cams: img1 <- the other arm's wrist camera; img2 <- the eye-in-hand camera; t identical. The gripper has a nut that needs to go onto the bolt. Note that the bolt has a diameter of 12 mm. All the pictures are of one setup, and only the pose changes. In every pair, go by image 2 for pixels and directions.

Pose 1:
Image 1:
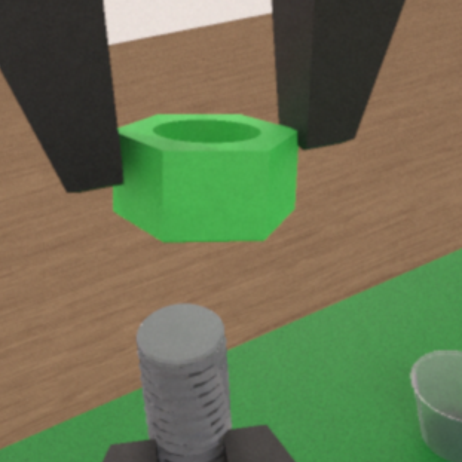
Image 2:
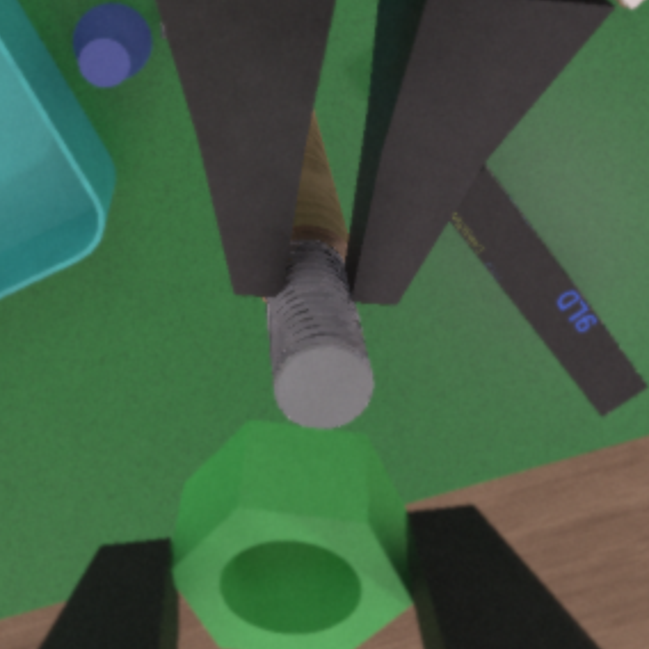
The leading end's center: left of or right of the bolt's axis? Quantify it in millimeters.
left, 4.5 mm
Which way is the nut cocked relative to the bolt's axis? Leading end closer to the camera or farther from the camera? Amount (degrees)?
closer, 8°
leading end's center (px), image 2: [296, 495]
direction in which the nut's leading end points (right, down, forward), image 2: [0.05, -0.46, 0.89]
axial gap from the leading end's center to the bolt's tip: 16.8 mm

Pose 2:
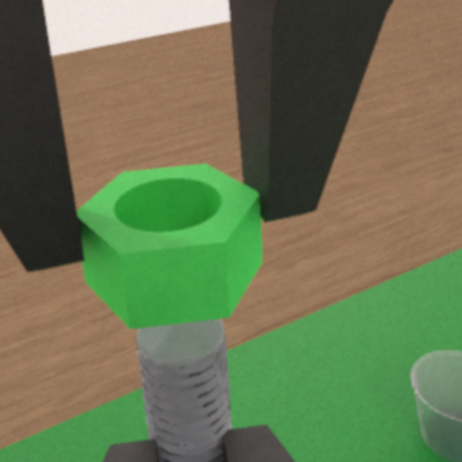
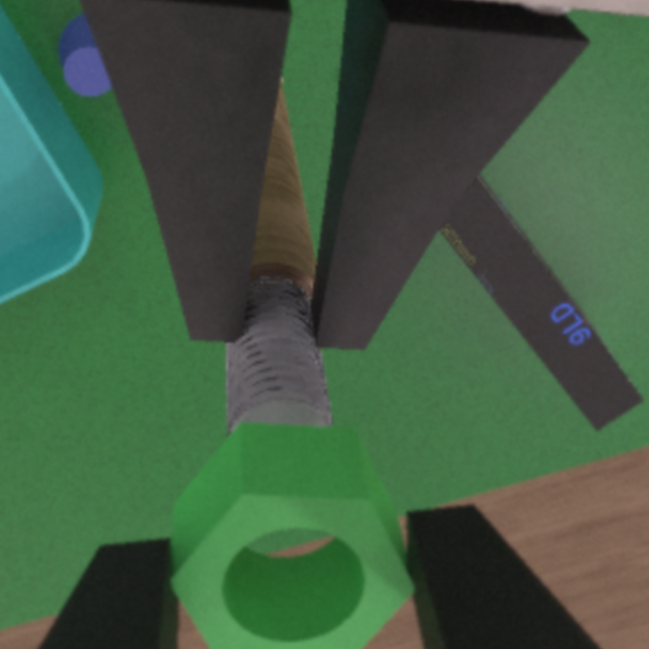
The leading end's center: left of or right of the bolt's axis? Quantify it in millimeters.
0.0 mm
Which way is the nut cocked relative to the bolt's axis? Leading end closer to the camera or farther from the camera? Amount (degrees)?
0°
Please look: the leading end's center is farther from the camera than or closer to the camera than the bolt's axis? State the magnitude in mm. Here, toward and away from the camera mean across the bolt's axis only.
0.0 mm
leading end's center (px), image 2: [286, 504]
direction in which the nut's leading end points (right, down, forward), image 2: [-0.08, -0.31, 0.95]
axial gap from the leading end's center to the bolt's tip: 8.8 mm

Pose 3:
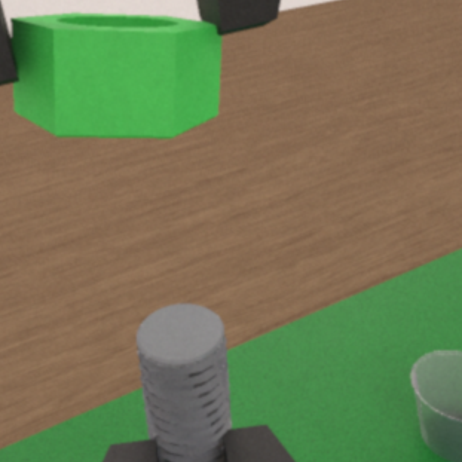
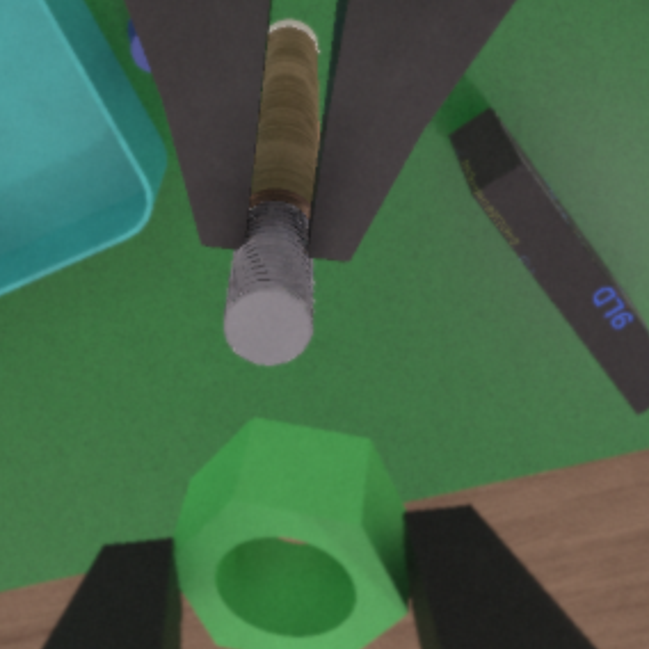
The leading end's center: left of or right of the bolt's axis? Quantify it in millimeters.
right, 4.5 mm
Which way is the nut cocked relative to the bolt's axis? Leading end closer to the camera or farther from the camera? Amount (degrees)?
closer, 7°
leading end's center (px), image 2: [301, 497]
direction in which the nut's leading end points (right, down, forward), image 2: [0.14, -0.42, 0.90]
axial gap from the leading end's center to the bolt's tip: 30.9 mm

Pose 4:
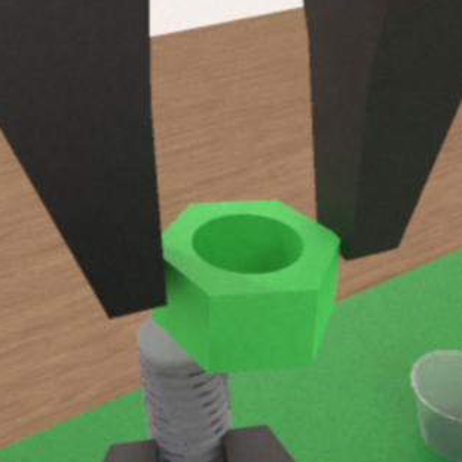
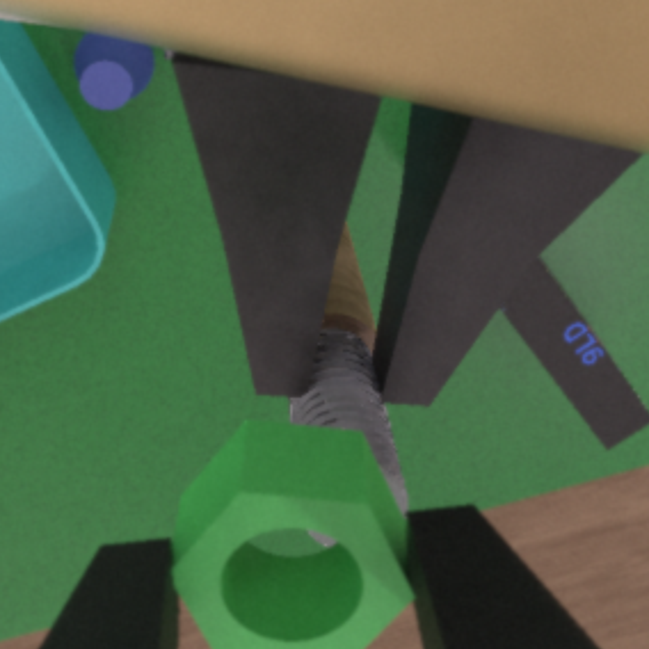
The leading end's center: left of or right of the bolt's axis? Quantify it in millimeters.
left, 6.3 mm
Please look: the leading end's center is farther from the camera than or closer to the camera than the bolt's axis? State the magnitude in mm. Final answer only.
closer, 6.8 mm
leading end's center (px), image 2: [292, 504]
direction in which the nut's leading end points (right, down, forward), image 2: [0.00, -0.31, 0.95]
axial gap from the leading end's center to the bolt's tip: 5.6 mm
